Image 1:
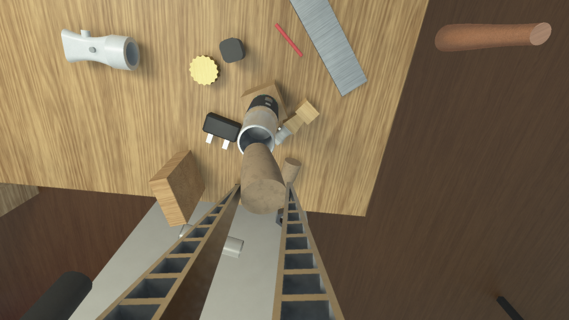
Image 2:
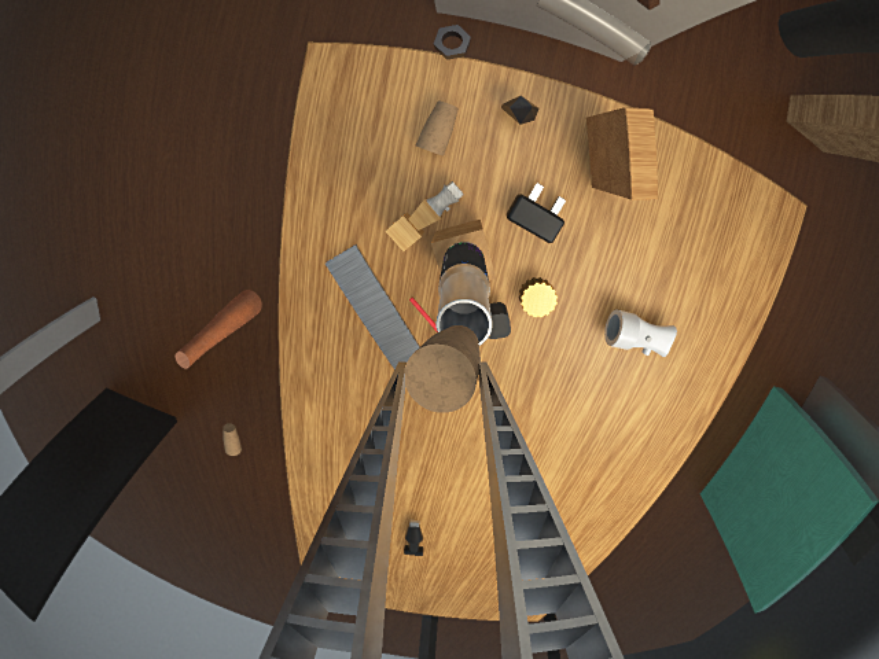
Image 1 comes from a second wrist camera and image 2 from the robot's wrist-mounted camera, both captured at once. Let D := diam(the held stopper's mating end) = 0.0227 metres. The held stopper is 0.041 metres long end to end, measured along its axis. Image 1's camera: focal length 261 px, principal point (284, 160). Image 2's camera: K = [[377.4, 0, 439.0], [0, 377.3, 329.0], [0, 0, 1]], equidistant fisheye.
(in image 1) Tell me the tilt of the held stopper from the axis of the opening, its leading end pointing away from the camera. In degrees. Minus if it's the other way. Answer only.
-9

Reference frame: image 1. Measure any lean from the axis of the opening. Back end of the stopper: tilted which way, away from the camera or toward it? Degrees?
Away from the camera, 9°

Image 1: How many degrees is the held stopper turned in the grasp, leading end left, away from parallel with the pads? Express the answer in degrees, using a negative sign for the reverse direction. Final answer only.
11

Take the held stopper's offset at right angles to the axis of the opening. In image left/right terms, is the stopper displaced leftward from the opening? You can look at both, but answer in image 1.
No

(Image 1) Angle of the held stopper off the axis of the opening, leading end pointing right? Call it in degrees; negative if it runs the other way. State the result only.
-12

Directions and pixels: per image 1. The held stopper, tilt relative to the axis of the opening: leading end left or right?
Left
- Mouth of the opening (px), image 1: (256, 143)
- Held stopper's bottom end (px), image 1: (257, 154)
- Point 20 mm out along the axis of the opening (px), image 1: (253, 153)
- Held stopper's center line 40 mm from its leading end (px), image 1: (264, 196)
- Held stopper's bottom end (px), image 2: (458, 344)
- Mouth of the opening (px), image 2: (464, 325)
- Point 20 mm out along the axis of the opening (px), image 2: (464, 345)
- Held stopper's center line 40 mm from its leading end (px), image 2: (439, 378)
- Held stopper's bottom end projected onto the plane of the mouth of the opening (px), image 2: (459, 324)
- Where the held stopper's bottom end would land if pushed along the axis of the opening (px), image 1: (259, 143)

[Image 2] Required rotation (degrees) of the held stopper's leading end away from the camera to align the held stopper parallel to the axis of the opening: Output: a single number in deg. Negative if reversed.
-12

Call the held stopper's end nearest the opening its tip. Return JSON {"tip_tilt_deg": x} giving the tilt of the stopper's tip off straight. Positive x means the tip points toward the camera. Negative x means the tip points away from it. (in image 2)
{"tip_tilt_deg": -12}
